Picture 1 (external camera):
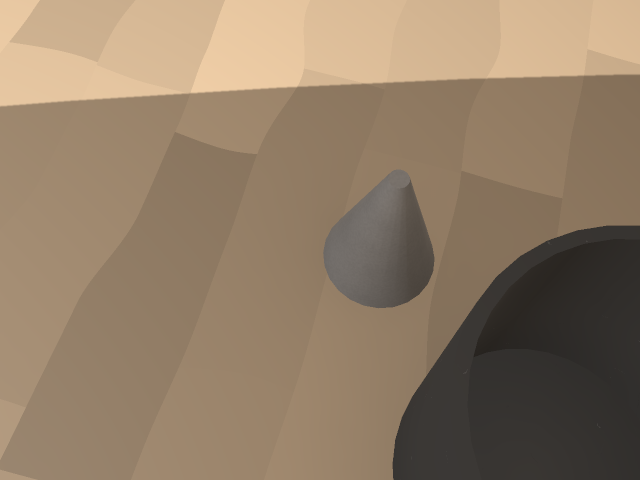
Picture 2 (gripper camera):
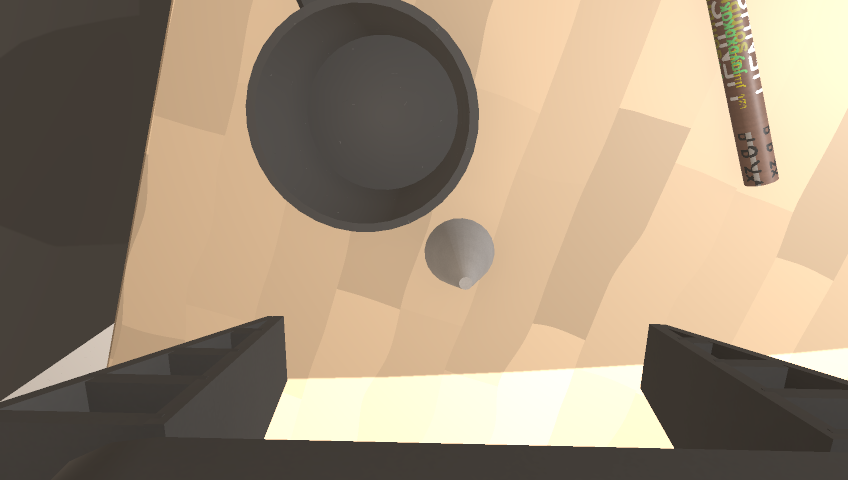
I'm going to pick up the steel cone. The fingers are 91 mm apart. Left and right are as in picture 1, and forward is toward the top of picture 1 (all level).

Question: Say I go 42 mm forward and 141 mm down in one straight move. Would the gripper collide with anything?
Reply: No.
